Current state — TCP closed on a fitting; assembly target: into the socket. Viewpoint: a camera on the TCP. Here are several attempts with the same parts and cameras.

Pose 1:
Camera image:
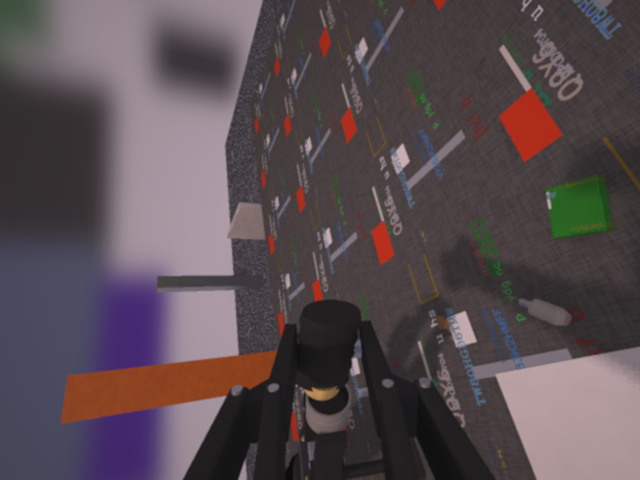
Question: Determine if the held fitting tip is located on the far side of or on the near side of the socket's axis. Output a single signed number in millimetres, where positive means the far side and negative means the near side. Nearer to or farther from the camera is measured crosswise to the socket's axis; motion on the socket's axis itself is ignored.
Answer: -12.7
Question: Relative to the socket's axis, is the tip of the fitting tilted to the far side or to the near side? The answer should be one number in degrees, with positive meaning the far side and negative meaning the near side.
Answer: -1
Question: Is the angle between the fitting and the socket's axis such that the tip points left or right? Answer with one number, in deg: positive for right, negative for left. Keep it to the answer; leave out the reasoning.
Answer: -5
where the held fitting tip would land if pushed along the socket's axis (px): [320, 412]

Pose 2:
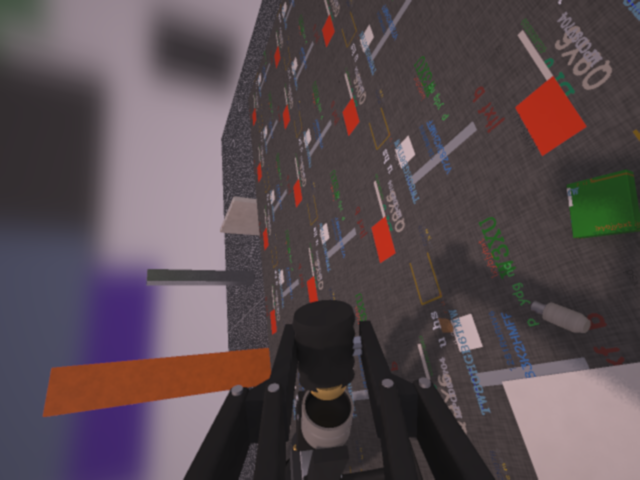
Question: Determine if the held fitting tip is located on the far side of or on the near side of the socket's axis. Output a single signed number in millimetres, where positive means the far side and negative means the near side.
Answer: 7.6
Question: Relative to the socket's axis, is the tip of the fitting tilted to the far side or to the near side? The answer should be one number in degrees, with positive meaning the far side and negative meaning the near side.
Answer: 1
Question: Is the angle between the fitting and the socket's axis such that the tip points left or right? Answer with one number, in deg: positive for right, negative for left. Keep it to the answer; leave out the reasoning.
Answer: 5
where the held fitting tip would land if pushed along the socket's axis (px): [326, 393]

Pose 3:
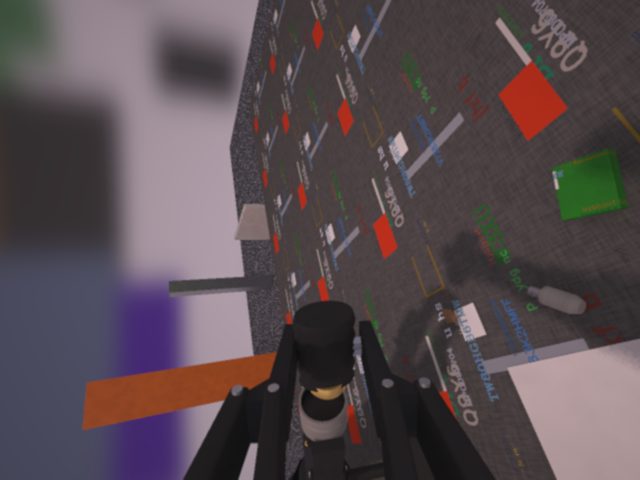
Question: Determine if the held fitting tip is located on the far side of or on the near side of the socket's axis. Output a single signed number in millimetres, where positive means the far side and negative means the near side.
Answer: -0.6
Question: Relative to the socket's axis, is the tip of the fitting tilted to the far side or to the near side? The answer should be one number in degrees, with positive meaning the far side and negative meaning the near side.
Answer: 1
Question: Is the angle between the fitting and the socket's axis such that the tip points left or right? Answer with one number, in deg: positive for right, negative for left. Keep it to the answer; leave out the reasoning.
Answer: 0
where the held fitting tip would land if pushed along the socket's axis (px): [328, 400]

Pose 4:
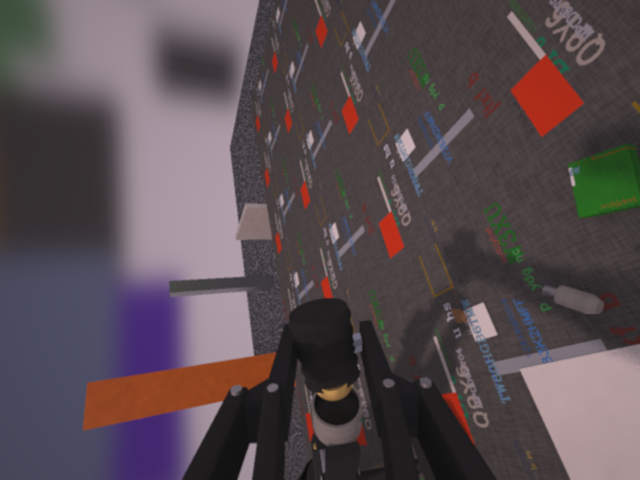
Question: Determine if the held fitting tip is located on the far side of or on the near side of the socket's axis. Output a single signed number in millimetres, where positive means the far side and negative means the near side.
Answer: 3.0
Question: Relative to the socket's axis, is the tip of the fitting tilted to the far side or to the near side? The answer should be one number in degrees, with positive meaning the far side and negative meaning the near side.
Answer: -2
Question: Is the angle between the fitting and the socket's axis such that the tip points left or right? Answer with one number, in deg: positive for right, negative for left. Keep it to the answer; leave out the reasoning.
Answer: 7
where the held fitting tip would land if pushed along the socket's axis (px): [334, 398]
